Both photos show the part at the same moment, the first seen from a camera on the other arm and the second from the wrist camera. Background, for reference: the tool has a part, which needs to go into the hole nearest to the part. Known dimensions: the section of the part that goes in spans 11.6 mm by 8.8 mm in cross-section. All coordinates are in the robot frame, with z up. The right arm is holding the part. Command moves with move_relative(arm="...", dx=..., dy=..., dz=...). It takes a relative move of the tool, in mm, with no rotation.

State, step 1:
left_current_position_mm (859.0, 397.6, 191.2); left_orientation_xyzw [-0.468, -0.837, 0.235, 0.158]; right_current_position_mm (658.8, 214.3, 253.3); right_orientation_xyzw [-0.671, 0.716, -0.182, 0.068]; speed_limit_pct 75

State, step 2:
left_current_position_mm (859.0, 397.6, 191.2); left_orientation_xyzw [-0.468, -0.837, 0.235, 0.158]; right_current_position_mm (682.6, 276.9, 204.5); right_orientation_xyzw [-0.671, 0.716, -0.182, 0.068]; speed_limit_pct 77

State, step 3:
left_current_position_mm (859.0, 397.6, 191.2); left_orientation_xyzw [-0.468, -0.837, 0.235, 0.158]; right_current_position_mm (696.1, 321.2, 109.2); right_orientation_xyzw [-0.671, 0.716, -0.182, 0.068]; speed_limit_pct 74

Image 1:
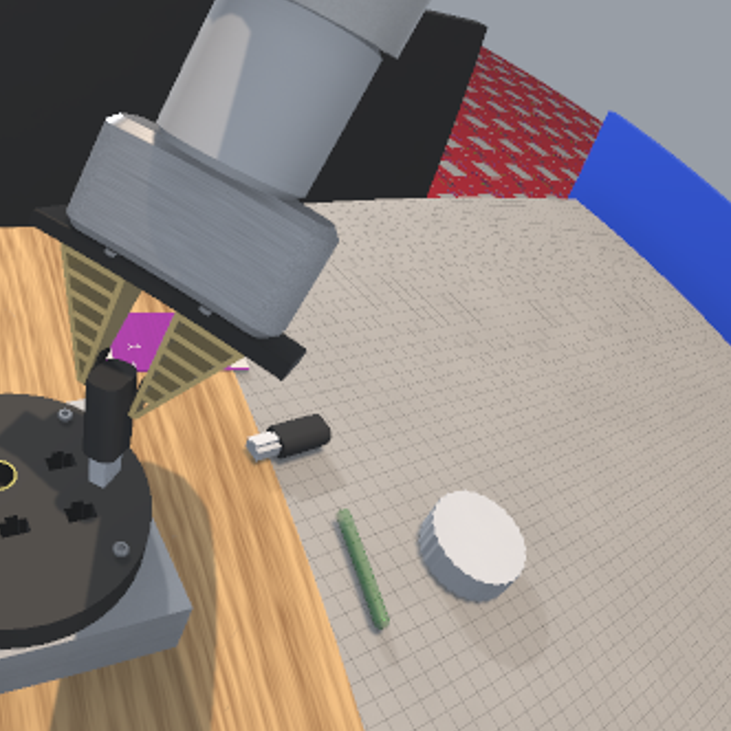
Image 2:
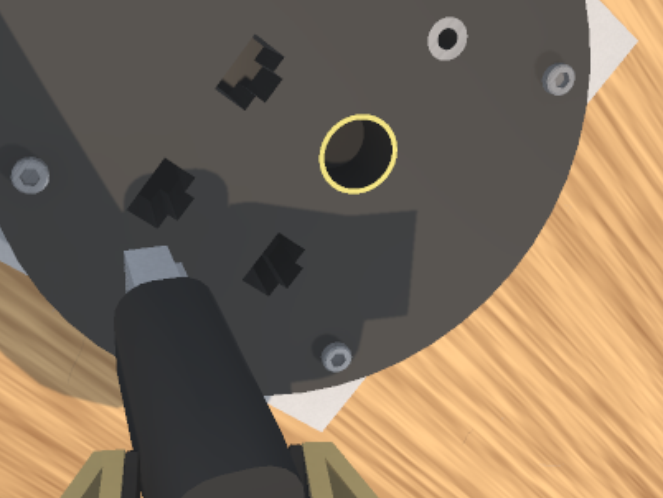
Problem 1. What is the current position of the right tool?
(696.1, 321.2, 109.2)

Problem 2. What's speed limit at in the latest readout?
74%

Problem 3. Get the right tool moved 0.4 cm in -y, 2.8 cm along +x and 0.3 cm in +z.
move_relative(arm="right", dx=28.0, dy=-4.0, dz=3.0)
